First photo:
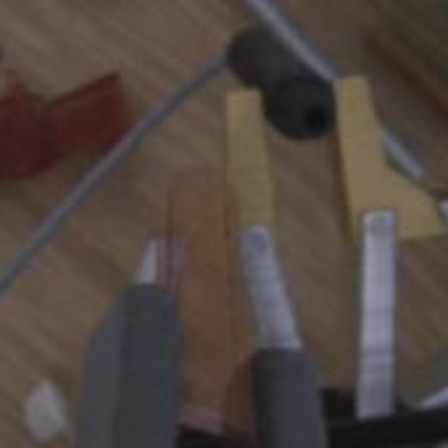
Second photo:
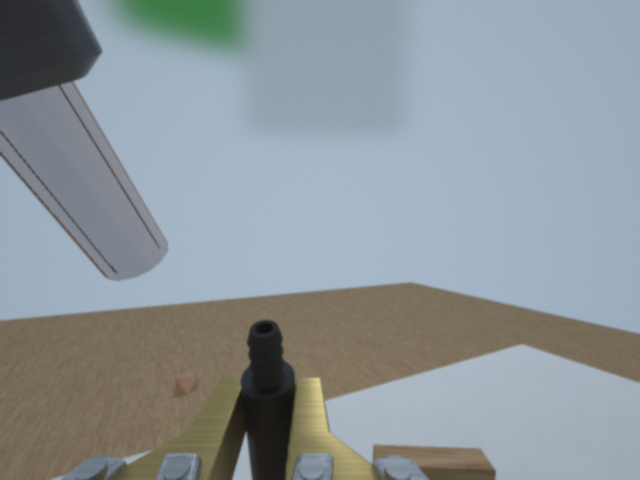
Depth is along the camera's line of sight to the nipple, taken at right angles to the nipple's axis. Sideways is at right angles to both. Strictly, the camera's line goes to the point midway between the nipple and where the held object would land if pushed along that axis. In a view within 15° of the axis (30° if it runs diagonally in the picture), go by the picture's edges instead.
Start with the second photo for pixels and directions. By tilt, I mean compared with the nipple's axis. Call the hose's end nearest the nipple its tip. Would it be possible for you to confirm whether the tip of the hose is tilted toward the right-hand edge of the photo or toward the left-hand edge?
It is tilted toward the right-hand edge.
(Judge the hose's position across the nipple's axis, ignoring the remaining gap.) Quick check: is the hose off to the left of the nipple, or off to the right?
It's off to the left.
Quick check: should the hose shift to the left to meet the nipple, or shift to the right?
It should shift to the right.
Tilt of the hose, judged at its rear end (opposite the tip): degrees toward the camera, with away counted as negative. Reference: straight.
18°
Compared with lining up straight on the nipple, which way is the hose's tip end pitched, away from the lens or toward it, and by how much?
Away from the lens, 18°
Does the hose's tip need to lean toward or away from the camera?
It needs to lean toward the camera.
